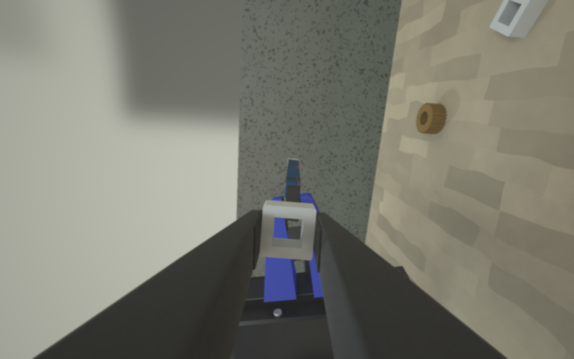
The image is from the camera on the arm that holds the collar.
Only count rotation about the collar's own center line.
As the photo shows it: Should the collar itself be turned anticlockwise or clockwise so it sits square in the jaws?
anticlockwise
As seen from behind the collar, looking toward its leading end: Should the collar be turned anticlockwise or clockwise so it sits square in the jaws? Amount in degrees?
anticlockwise, 2°
